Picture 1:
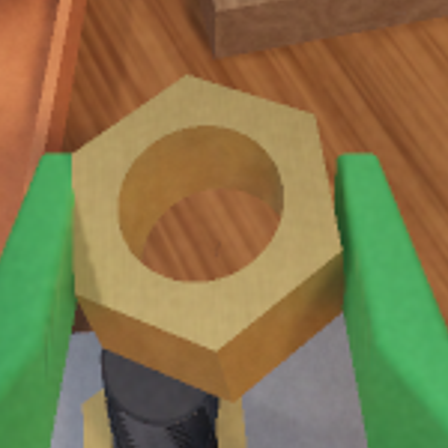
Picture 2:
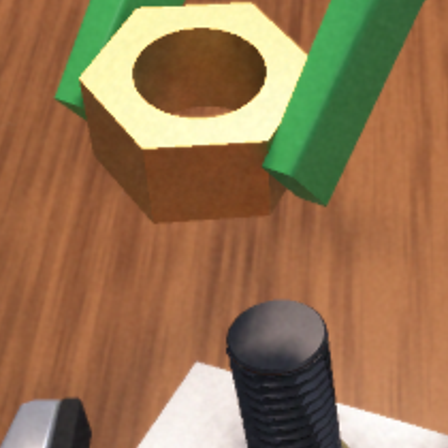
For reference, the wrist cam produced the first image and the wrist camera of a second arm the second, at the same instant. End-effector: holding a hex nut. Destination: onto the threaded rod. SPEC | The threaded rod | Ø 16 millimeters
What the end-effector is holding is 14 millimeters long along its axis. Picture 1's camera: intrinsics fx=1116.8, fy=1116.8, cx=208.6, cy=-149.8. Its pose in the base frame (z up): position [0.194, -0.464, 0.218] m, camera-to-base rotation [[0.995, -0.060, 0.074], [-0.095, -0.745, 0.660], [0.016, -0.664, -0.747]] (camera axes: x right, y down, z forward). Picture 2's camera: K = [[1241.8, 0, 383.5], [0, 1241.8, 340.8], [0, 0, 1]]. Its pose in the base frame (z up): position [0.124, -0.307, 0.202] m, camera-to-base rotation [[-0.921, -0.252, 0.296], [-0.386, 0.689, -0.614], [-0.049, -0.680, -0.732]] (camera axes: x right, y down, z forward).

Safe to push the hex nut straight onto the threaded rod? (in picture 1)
Not yet. Swing the hex nut's tail end 8° right and 3° toward the camera, pivoting on its lower end. Shift the hex nut 7 mm left. Then slide it straight on.
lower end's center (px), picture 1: (217, 260)
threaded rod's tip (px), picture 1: (160, 359)
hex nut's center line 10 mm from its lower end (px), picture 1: (204, 216)
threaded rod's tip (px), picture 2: (276, 333)
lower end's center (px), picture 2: (206, 149)
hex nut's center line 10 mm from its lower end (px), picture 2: (201, 93)
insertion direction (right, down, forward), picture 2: [0.05, 0.68, 0.73]
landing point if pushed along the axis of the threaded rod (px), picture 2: (239, 320)
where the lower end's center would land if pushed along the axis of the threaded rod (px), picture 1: (211, 359)
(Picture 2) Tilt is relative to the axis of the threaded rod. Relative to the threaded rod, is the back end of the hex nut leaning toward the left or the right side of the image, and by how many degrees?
Toward the right side, 4 degrees
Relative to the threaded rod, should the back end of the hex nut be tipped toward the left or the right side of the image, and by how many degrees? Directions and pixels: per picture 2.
Toward the left side, 4 degrees
